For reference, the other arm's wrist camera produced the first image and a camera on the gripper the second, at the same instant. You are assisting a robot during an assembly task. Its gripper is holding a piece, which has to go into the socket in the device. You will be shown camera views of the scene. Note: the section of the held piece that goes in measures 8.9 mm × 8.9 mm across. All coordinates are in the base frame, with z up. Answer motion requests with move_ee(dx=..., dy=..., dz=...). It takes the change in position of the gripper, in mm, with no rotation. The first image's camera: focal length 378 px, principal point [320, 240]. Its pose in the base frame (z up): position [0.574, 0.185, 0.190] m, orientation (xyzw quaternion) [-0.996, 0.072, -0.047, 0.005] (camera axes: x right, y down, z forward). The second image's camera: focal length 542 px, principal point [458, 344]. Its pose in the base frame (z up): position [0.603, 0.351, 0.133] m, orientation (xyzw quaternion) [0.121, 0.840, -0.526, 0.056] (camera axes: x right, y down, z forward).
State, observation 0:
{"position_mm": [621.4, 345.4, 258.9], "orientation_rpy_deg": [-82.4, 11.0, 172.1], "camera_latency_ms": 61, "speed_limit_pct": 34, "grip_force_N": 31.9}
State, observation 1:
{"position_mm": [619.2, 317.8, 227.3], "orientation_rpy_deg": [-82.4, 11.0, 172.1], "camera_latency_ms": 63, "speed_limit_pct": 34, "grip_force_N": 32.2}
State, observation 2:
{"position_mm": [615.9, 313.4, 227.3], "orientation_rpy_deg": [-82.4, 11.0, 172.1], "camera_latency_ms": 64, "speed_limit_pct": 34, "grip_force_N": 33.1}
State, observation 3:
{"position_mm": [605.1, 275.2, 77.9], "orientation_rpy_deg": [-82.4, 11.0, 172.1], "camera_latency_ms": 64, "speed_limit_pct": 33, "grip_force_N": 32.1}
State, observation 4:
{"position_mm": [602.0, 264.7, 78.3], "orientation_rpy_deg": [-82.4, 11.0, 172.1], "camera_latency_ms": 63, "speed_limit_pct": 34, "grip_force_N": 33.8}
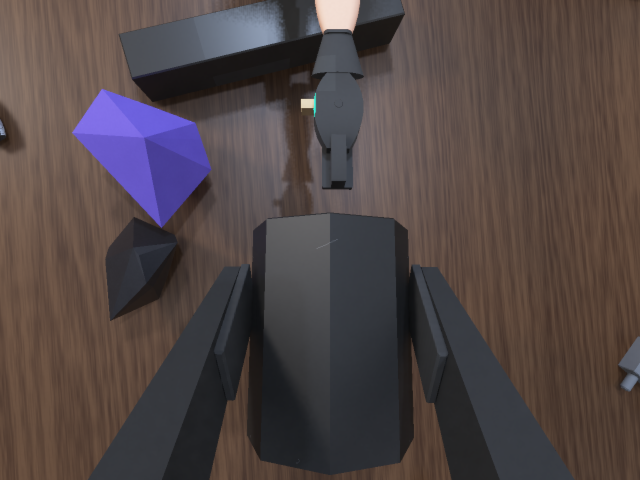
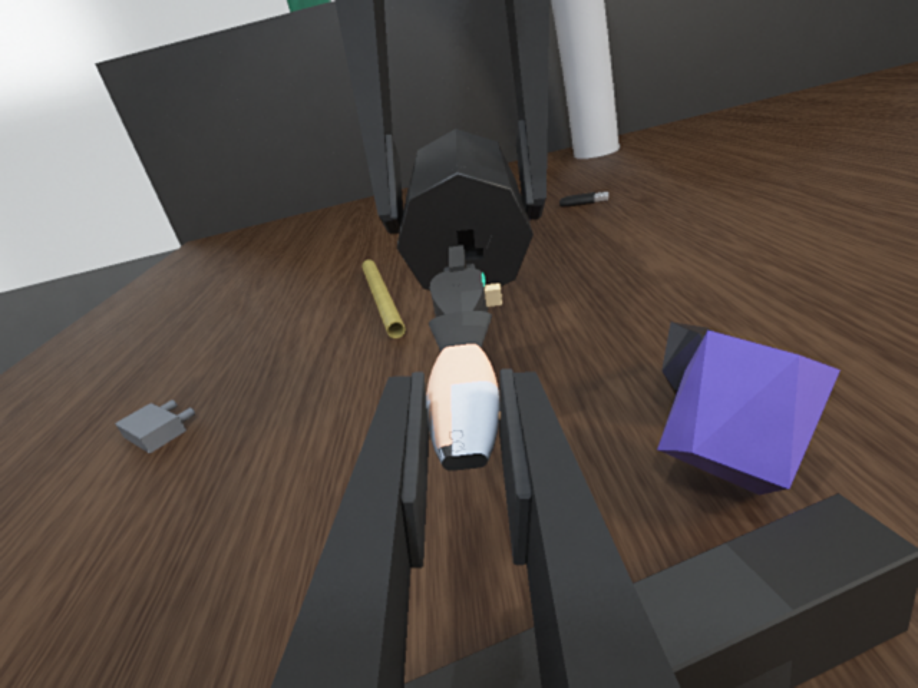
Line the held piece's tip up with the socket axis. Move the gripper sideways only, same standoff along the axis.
move_ee(dx=-2.5, dy=0.2, dz=-1.6)

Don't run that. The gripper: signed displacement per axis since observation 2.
[-13.9, -48.7, -149.0]

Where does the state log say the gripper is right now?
[602.0, 264.7, 78.3]

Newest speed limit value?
34%
